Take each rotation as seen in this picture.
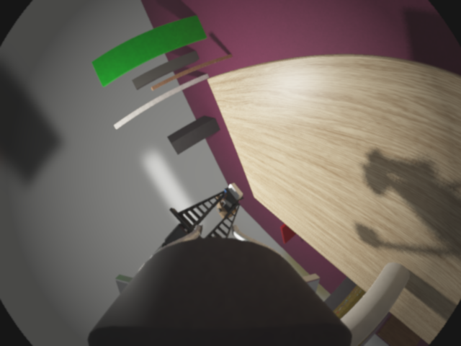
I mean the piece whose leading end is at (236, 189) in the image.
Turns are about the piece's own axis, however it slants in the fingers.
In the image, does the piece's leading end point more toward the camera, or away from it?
Toward
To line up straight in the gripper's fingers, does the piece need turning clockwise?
No
